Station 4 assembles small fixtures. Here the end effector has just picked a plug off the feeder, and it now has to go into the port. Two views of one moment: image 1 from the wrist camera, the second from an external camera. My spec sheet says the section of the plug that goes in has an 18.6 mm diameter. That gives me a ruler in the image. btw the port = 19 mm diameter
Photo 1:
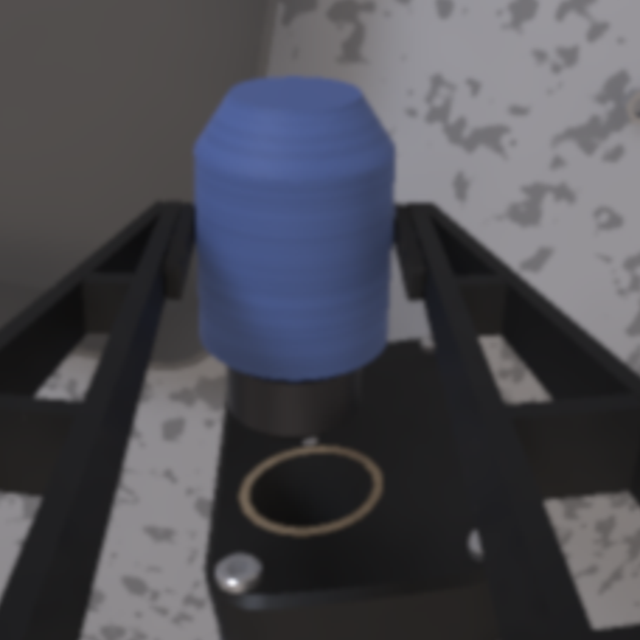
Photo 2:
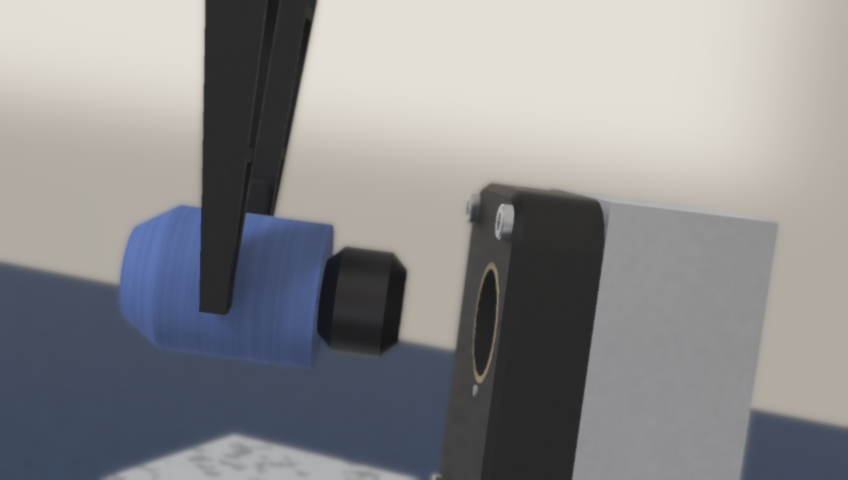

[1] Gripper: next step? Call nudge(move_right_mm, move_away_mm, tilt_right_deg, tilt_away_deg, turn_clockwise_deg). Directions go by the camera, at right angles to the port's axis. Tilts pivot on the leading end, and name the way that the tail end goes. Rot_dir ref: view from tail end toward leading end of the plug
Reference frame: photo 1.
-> nudge(0.8, 1.2, -8, 1, 0)
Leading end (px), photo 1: [293, 414]
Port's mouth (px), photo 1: [311, 488]
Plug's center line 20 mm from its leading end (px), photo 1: [294, 291]
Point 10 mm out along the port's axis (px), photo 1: [302, 436]
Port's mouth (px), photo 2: [485, 322]
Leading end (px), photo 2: [402, 306]
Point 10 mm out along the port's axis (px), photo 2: [429, 316]
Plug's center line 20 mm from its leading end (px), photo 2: [288, 291]
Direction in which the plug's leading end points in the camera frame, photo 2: [0.99, 0.13, -0.01]
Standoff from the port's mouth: 14.9 mm
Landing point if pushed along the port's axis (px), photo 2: [486, 316]
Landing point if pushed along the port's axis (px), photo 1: [306, 493]
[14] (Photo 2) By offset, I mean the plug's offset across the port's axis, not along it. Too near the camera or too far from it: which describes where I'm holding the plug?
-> Too near the camera.
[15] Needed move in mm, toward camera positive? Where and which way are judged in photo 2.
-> -0.8 mm
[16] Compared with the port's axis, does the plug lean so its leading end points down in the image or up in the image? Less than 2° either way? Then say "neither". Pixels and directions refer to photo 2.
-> neither
